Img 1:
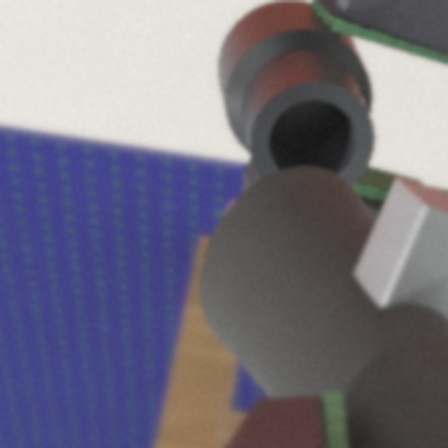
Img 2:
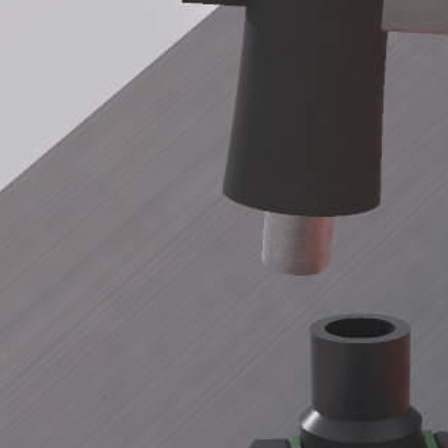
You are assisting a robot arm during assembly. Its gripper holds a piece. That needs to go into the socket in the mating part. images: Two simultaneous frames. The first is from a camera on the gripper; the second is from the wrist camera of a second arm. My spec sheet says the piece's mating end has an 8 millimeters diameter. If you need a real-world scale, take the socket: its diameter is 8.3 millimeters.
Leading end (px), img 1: x=258, y=229
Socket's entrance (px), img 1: x=312, y=141
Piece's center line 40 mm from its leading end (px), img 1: x=416, y=435
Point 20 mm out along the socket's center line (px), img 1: x=341, y=227
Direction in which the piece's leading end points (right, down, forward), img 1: [-0.30, -0.37, 0.88]
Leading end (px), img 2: x=295, y=262
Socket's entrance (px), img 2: x=359, y=327
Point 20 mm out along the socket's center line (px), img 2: x=359, y=154
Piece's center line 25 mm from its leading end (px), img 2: x=314, y=43
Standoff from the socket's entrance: 7.3 mm
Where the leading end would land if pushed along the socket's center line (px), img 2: x=296, y=322
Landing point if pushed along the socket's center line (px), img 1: x=251, y=198
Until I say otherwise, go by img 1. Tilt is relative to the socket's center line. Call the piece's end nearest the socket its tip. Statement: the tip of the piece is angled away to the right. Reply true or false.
false
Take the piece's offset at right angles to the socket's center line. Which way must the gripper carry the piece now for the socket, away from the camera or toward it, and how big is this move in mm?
Toward the camera, 3.8 mm.
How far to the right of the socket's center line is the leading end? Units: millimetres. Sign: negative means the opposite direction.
-6.9
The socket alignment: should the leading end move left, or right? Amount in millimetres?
Right, 6.9 mm
